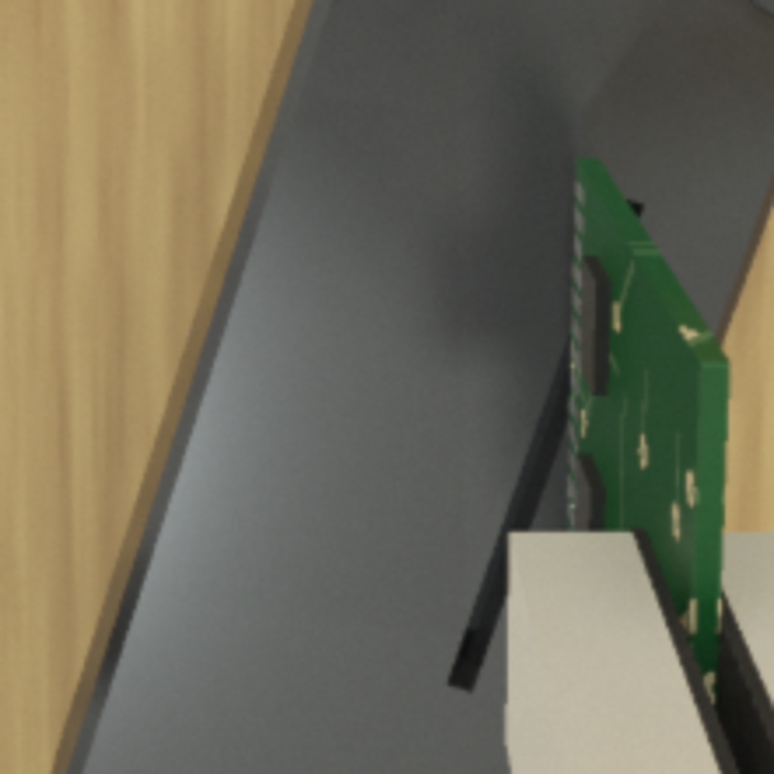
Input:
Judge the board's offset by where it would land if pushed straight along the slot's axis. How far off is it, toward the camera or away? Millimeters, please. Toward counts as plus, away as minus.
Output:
+3.1 mm

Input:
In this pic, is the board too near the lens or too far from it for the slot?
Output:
Too near

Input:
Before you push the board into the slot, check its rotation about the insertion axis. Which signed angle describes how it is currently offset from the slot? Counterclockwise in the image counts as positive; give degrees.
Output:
+17.5°

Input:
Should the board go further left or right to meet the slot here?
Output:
left
